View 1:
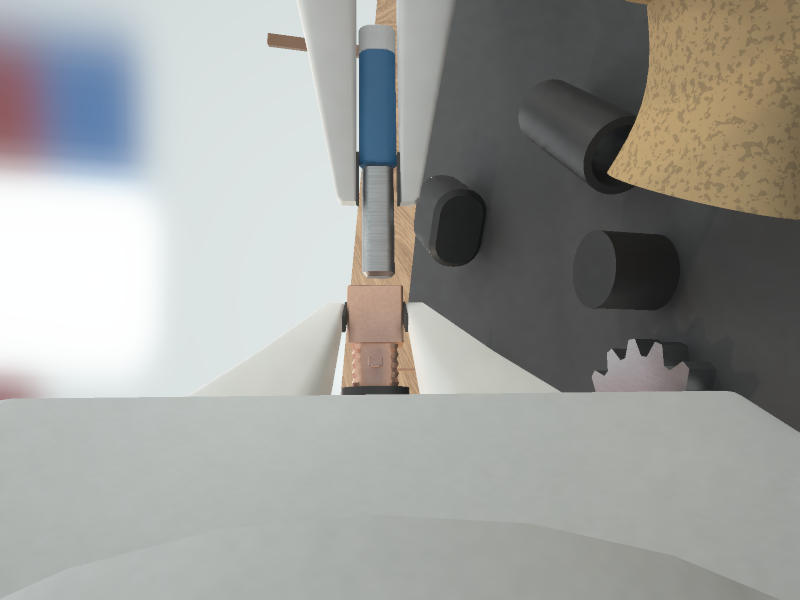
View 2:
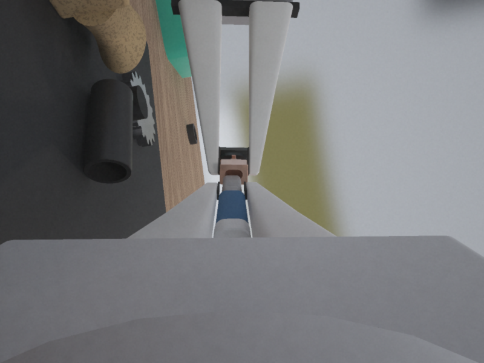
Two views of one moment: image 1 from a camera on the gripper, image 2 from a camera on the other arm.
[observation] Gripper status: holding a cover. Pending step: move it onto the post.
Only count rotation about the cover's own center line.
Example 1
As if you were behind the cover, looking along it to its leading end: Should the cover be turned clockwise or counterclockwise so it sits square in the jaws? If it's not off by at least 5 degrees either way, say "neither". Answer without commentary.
neither
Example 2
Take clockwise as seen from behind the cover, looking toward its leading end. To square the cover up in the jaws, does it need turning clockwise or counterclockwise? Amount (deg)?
0 degrees
